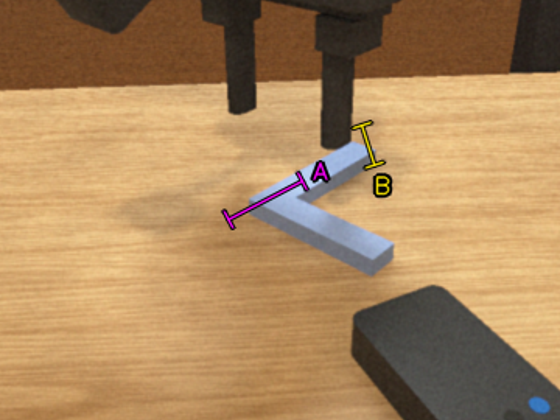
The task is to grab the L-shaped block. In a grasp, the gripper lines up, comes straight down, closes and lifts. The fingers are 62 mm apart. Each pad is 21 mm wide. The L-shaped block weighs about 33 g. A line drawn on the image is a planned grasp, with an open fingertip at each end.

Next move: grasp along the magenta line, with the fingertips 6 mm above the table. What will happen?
A finger hits the L-shaped block on the way in.
